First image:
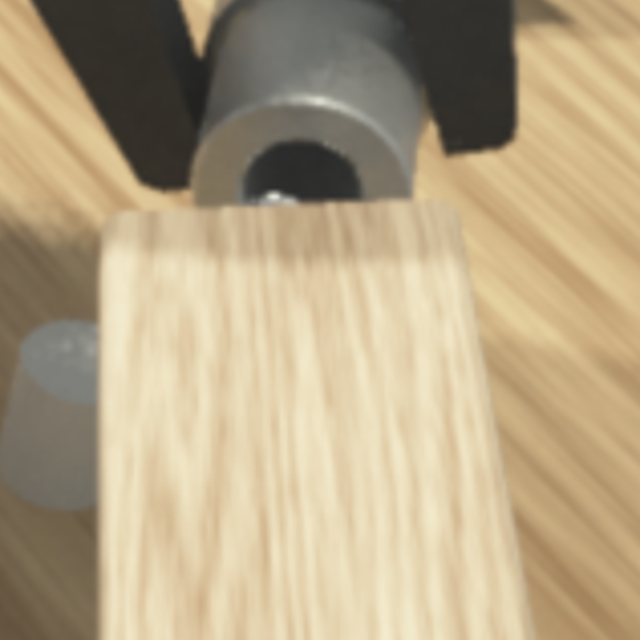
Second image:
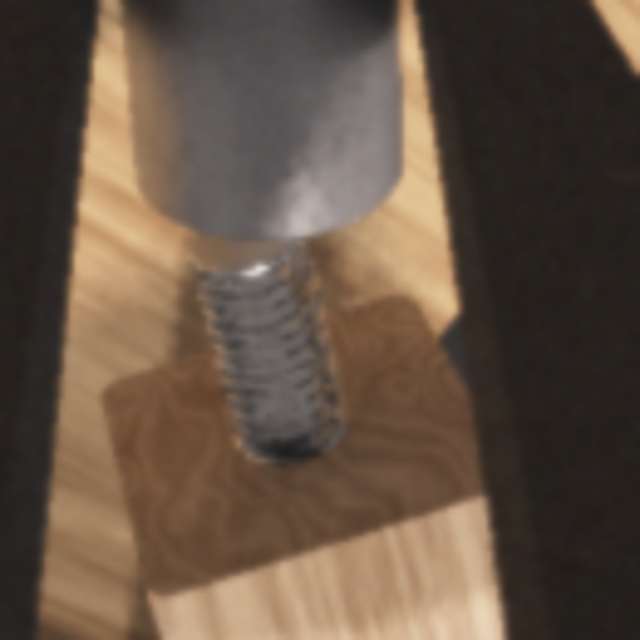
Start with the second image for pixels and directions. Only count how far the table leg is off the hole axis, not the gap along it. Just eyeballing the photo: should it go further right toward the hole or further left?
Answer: It should go further right.
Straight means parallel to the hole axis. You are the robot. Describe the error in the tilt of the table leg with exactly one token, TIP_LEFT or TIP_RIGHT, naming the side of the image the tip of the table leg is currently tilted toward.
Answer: TIP_LEFT
